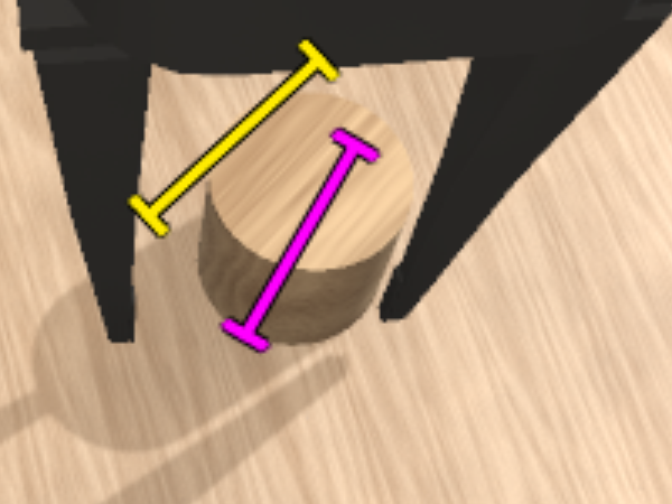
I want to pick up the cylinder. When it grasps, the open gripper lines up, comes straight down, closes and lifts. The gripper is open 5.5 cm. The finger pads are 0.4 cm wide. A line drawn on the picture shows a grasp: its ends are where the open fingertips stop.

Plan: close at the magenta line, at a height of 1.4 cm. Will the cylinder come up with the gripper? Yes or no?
Yes
